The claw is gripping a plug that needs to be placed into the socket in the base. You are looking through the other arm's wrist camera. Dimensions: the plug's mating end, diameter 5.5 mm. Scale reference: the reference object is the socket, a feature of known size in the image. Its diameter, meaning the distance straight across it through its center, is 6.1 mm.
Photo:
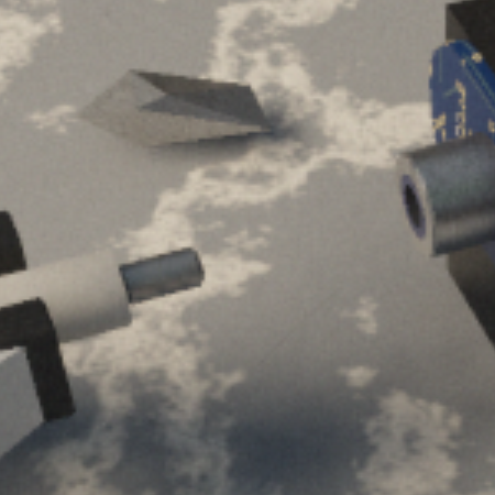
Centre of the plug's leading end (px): [200, 264]
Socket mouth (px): [413, 206]
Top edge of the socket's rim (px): [407, 185]
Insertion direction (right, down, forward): [0.91, -0.30, 0.28]
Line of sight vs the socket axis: 74 deg
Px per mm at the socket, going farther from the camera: 1.9
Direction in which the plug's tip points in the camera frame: [0.91, -0.30, 0.28]
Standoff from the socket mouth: 30.7 mm
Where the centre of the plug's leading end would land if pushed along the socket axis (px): [413, 206]
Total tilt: 0 deg
